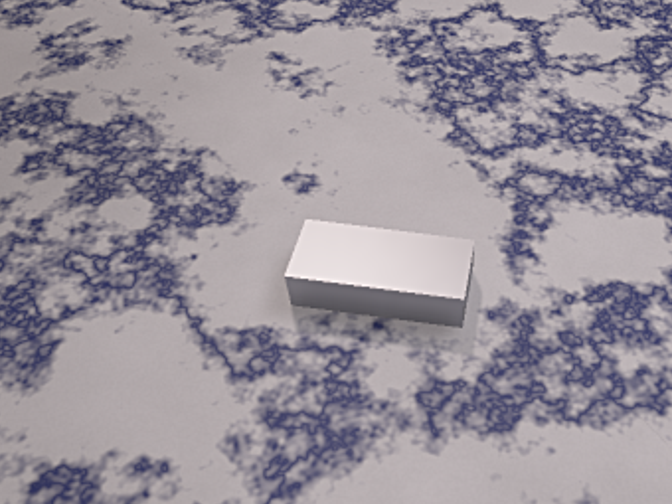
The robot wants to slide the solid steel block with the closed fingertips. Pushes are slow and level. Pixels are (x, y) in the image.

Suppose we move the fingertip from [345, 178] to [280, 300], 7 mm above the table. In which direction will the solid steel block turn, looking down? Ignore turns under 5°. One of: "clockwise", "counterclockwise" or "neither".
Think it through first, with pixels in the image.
In the image, it goes mostly down.
The center of mass is at [383, 272]. Projected to the push's height, it's at [382, 268].
The push's line passes left of the center of mass.
Pushing down, left of the center of mass, turns it counterclockwise.
Answer: counterclockwise
